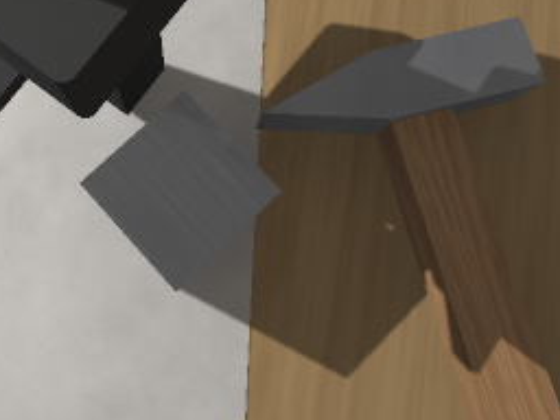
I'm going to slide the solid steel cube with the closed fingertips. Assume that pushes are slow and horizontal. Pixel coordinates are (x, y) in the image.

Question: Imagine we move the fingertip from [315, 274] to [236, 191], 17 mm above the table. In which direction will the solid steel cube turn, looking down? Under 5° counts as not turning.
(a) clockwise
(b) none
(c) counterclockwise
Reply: c
